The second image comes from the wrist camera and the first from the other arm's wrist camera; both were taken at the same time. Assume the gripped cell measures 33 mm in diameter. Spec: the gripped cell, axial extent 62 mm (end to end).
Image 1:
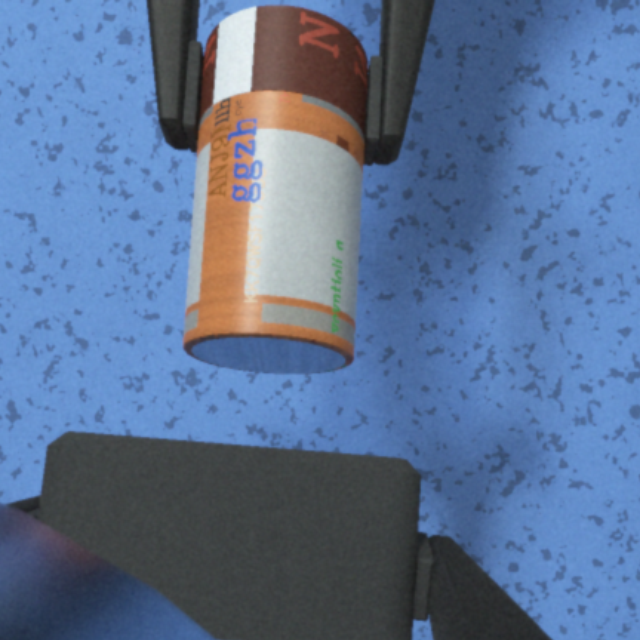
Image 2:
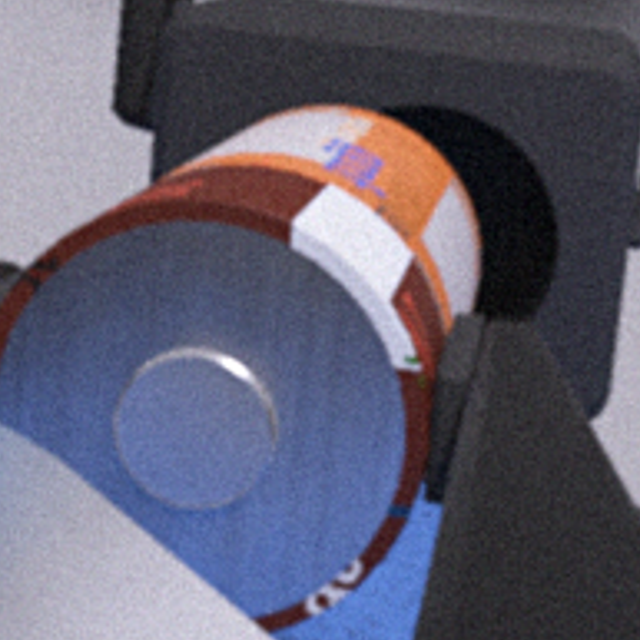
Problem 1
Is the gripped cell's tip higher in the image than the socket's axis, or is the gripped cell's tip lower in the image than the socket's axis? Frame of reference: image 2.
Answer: higher
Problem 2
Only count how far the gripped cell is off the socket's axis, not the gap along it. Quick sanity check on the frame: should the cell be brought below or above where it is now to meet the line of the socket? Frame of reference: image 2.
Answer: Below
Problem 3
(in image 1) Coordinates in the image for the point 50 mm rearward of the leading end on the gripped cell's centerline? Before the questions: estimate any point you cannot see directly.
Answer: (283, 114)
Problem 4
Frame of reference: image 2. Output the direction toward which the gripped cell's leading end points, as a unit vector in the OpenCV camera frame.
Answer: [0.06, -0.15, 0.99]
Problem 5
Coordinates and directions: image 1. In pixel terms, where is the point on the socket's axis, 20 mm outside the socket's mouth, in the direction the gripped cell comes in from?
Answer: (229, 357)
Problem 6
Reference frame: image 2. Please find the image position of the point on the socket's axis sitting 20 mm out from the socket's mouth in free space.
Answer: (399, 279)
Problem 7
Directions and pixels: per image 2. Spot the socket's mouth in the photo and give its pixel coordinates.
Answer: (422, 240)
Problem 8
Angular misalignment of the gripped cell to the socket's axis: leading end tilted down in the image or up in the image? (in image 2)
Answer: down
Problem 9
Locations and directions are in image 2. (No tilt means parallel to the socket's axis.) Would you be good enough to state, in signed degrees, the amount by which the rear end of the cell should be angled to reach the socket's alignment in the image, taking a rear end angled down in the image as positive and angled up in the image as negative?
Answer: +2°
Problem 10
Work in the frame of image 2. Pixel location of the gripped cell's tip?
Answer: (331, 254)
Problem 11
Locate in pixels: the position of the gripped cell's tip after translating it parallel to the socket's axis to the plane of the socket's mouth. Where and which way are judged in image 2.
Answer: (361, 217)
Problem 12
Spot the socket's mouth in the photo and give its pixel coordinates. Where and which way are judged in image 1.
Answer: (219, 458)
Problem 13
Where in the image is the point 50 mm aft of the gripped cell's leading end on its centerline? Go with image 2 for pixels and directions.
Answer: (231, 382)
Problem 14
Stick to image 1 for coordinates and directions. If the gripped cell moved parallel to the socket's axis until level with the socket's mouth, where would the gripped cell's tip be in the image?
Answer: (259, 460)
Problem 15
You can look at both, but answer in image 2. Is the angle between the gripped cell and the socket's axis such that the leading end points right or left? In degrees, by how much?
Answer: left, 2 degrees
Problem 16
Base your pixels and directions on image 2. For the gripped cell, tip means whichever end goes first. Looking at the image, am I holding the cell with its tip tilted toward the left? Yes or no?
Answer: Yes
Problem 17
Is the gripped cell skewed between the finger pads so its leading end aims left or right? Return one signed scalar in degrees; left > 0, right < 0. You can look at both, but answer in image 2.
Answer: 0
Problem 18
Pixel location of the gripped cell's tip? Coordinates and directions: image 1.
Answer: (269, 357)
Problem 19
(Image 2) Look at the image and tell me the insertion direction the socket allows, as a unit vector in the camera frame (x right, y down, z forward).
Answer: [0.09, -0.18, 0.98]
